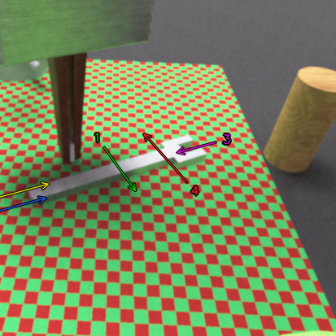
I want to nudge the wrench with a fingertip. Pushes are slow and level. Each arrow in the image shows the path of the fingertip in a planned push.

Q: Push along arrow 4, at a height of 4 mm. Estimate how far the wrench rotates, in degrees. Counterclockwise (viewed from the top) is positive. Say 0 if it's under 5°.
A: 35
